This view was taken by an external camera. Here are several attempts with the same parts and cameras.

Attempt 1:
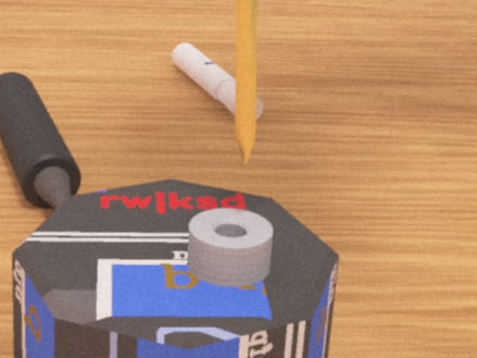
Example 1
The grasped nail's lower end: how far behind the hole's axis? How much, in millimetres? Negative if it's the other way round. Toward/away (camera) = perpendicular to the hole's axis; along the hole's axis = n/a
+2.1
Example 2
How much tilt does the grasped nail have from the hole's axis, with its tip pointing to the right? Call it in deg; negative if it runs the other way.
+3
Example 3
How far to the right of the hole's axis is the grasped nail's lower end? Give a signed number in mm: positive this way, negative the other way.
+2.0
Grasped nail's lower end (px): (245, 164)
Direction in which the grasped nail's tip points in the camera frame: [0.01, 0.95, 0.32]
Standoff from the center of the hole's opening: 13.9 mm

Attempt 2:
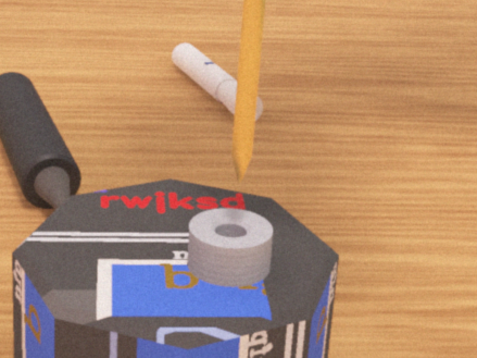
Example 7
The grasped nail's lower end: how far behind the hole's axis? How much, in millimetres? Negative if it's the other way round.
-0.7
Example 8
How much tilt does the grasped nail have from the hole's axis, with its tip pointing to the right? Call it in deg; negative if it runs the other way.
-1
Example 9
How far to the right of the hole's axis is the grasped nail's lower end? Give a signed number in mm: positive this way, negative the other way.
+1.1
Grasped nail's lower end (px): (239, 182)
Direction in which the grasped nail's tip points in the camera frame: [-0.06, 0.93, 0.37]
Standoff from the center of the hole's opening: 11.0 mm

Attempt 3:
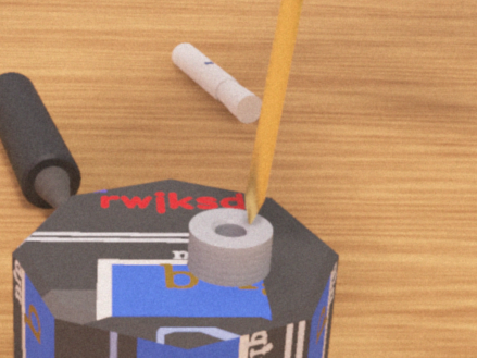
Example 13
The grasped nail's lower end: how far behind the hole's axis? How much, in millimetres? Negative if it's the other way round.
+1.5
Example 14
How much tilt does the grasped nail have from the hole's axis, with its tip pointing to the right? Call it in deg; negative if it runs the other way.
-6
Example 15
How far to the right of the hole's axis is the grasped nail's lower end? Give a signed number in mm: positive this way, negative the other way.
+3.9
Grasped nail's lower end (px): (249, 224)
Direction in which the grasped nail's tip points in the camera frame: [-0.14, 0.91, 0.39]
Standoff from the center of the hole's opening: 0.4 mm

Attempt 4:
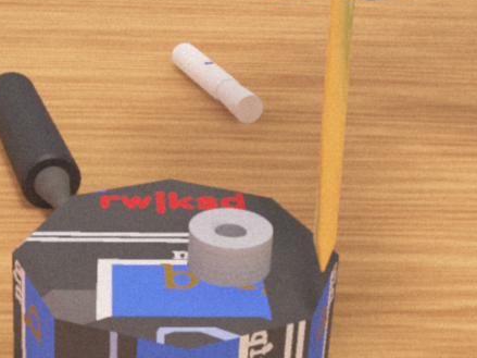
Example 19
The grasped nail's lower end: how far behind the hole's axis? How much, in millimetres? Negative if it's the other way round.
-18.3
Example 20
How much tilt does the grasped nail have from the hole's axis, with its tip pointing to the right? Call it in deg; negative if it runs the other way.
+1
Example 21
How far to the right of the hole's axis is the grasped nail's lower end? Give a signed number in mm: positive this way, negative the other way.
+19.0
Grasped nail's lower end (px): (322, 270)
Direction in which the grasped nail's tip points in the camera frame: [-0.03, 0.96, 0.29]
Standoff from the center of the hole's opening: 2.3 mm

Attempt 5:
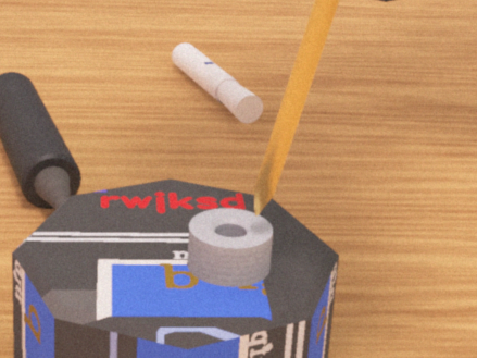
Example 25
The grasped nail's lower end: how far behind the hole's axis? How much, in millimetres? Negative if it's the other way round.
-2.4
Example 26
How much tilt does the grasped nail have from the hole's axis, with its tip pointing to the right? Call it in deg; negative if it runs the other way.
-11
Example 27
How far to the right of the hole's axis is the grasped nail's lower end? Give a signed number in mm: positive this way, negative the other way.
+5.1
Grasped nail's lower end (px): (256, 215)
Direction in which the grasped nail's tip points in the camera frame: [-0.22, 0.81, 0.54]
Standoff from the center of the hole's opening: 4.6 mm

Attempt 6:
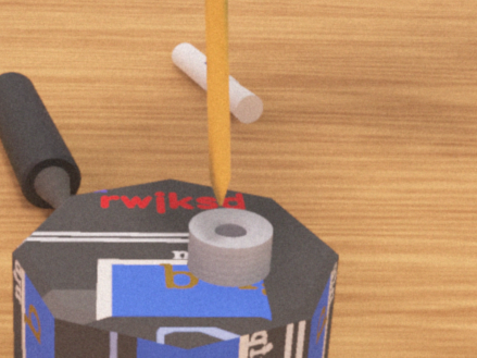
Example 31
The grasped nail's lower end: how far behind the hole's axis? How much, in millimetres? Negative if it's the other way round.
-9.8
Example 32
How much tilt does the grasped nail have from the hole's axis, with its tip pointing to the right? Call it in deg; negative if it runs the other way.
+4
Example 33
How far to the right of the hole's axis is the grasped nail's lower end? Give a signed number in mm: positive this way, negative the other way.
-2.4
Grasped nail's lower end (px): (220, 205)
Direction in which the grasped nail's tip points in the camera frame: [0.03, 0.89, 0.45]
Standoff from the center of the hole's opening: 10.1 mm

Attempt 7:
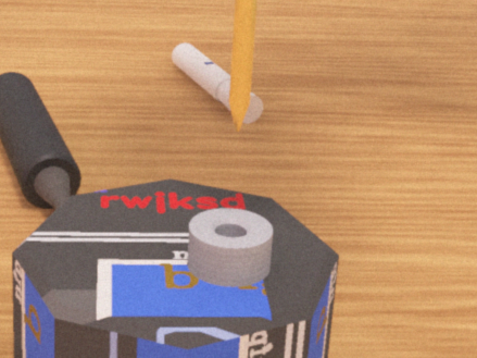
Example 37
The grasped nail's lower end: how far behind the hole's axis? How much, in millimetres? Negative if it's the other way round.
0.0
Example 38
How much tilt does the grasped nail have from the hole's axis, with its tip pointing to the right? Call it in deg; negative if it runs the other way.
0
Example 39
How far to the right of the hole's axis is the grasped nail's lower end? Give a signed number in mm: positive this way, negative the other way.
0.0
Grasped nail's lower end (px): (237, 131)
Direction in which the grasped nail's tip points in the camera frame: [-0.04, 0.93, 0.37]
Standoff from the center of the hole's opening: 22.1 mm

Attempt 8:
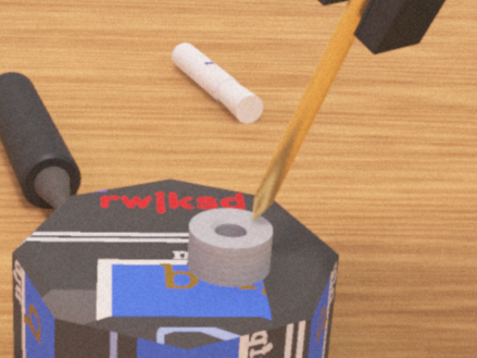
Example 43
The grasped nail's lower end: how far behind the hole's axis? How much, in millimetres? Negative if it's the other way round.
+4.1
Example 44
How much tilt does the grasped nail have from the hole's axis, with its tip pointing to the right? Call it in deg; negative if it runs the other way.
-16
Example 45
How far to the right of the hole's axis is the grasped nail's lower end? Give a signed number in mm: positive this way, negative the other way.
+4.7
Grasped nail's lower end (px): (253, 219)
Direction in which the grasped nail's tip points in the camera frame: [-0.29, 0.74, 0.61]
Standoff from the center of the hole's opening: 0.3 mm
